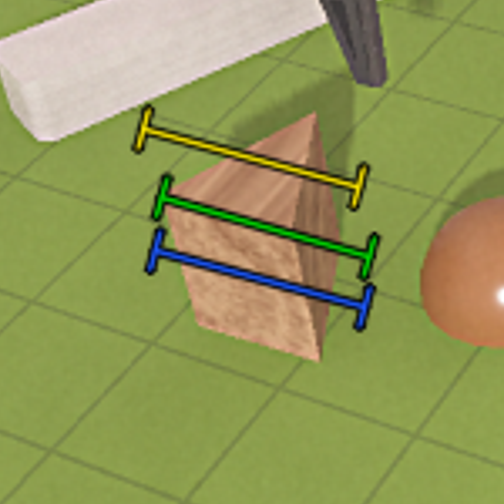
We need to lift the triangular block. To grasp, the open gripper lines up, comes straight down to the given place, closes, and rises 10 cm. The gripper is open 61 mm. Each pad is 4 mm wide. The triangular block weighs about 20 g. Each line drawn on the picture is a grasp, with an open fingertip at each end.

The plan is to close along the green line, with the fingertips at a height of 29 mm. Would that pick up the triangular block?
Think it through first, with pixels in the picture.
Open fingertips: [161, 197] and [369, 256]
Way in: clear.
The fingers overlap it by 16 mm from their tips.
Width at the pads: 26 mm
Once gripped, the pads press on it about 25° from head-on.
Weight: about 20 g
Center of mass: [272, 244], 1 mm horizontally from the middle of where it's gripped
The pads can hold that.
Answer: Yes.
